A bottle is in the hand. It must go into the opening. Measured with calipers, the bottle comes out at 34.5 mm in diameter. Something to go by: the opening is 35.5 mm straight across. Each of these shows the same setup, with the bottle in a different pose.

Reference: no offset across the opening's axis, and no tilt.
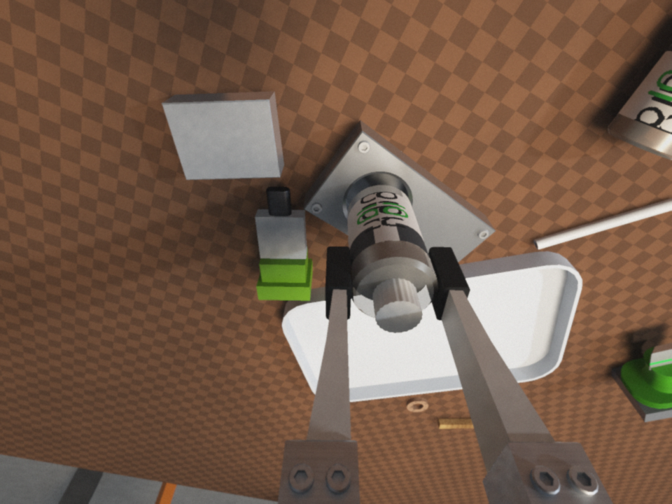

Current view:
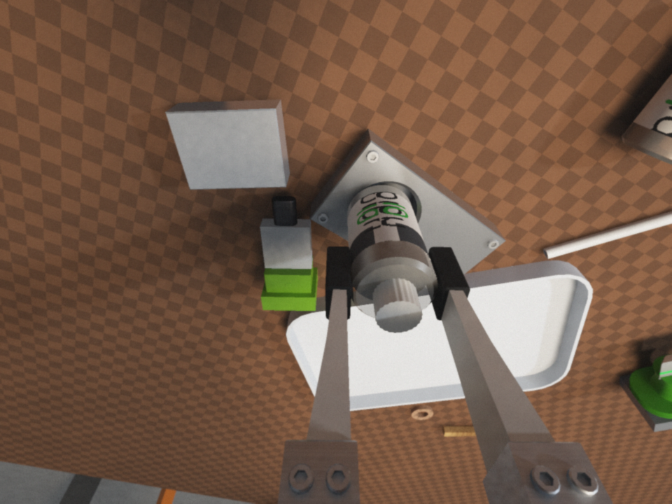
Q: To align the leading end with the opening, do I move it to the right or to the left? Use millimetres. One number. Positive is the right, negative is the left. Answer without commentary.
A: 3.2

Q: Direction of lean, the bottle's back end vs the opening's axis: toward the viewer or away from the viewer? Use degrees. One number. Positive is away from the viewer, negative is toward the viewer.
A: 0
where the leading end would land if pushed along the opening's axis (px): (378, 210)

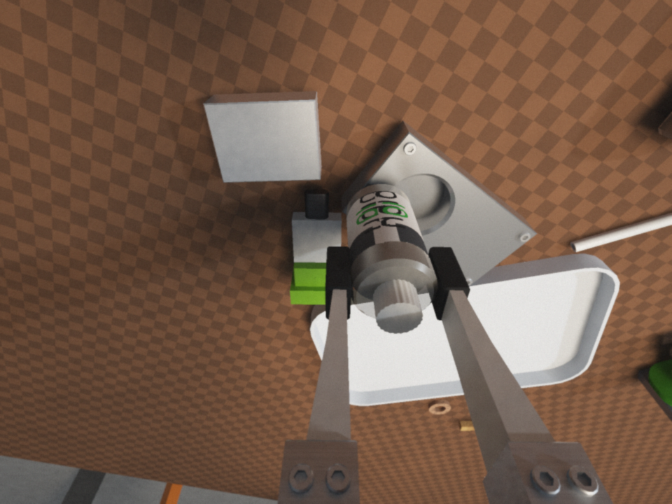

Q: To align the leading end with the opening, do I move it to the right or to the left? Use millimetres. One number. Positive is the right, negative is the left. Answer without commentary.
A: 21.4

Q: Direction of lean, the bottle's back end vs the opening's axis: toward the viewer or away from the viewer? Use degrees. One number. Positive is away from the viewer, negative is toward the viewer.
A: 1
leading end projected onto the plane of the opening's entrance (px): (377, 207)

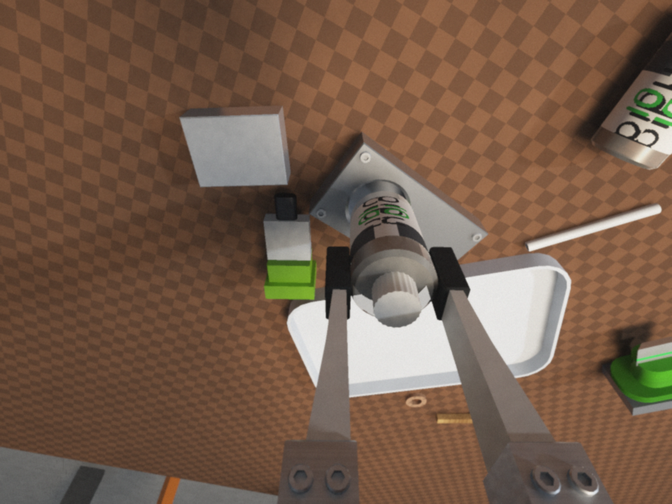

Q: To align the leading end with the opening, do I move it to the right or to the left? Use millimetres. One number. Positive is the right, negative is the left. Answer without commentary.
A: -1.1

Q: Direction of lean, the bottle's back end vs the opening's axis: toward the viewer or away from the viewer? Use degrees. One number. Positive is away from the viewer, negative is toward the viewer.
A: -6
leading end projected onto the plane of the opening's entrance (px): (378, 202)

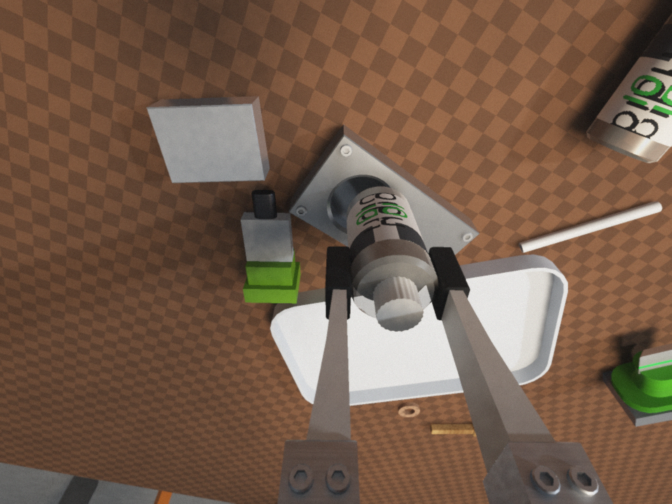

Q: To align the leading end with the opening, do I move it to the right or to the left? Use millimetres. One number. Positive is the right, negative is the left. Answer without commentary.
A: -8.4

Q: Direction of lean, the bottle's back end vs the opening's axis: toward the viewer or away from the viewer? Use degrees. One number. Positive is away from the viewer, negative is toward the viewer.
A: 0
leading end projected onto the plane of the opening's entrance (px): (376, 205)
